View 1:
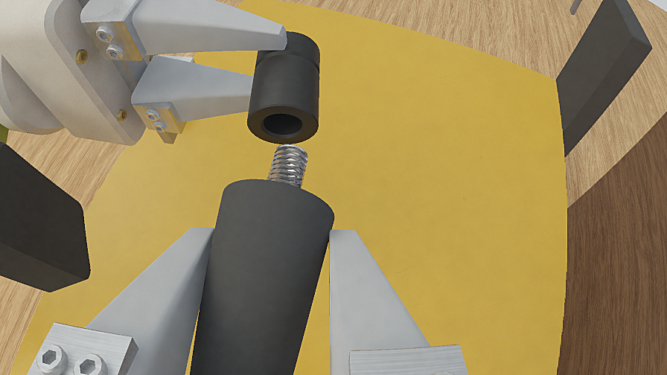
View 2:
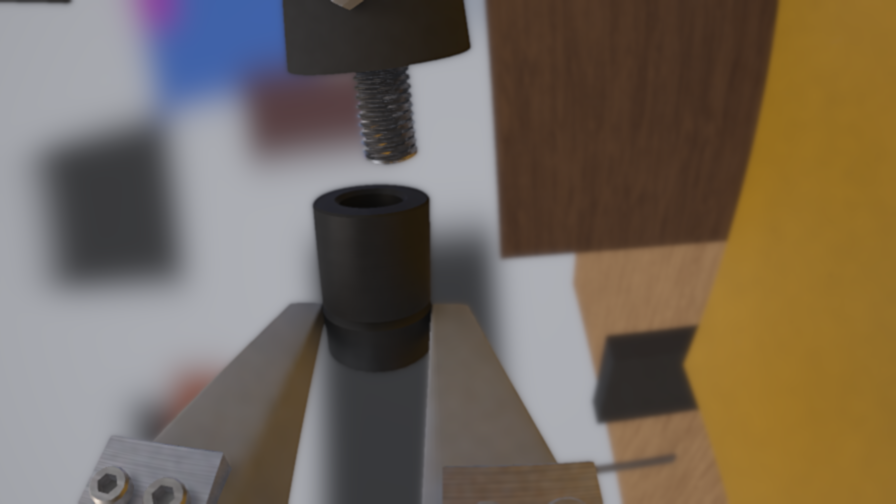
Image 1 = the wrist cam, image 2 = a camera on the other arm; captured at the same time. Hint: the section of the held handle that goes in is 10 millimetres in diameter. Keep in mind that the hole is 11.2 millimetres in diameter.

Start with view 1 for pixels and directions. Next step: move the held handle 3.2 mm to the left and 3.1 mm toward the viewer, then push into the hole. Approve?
No. Tilt the held handle's tail end 9.7 deg to the right and 3.3 deg away from the viewer, pivoting on its tip. Then make that move, and slide it straight in.
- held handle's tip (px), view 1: (292, 153)
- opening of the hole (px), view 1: (282, 126)
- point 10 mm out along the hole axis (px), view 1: (280, 156)
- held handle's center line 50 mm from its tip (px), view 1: (250, 329)
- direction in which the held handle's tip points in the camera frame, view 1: [0.15, -0.86, 0.48]
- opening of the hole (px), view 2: (370, 197)
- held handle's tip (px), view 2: (391, 155)
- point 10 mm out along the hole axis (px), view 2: (368, 140)
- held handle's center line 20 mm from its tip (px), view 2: (377, 42)
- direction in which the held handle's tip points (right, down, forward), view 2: [0.08, 0.85, 0.52]
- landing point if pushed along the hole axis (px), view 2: (392, 193)
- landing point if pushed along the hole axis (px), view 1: (293, 133)
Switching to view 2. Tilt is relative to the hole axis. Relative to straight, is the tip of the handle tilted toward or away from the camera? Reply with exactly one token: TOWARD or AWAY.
AWAY
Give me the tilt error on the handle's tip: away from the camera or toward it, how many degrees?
Away from the camera, 8.7°
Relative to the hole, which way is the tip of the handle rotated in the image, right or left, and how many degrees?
Right, 5.5 degrees
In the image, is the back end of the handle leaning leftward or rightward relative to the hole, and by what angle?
Leftward, 5.5°
